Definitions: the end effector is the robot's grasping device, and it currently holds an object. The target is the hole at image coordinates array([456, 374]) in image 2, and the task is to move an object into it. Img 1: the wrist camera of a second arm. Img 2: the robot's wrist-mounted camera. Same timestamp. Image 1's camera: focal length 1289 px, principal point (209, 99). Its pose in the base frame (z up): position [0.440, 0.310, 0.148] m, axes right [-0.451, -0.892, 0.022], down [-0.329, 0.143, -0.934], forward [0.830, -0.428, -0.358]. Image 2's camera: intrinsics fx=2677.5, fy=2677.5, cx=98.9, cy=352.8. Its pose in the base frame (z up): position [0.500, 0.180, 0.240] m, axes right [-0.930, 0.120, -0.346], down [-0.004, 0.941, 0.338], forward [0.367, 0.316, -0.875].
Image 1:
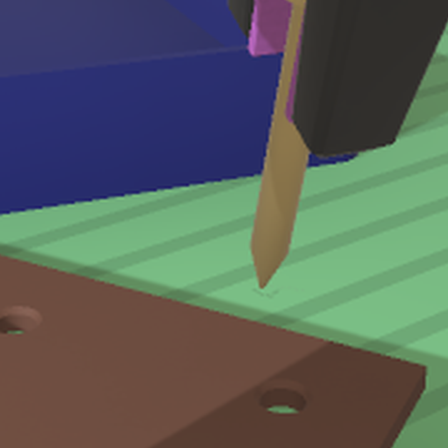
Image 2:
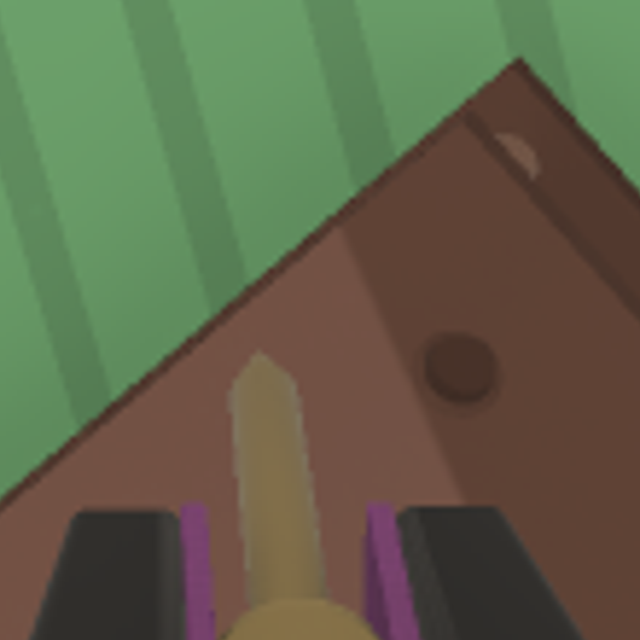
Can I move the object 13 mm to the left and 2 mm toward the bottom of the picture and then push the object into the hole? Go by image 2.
Not yet. That move goes the wrong way. Tilt the object's rear end 20 deg to the left, pivoting on its leading end. Move the object 13 mm to the right and 2 mm toward the bottom of the picture. Then push it straight in.
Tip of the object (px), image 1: (261, 286)
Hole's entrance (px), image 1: (283, 395)
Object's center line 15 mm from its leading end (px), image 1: (278, 198)
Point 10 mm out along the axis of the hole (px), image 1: (287, 318)
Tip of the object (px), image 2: (259, 356)
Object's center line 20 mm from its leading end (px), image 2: (274, 480)
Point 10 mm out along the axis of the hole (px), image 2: (423, 425)
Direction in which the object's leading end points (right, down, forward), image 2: [0.01, -0.39, 0.92]
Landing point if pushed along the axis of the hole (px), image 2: (287, 324)
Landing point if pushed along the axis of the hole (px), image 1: (259, 336)
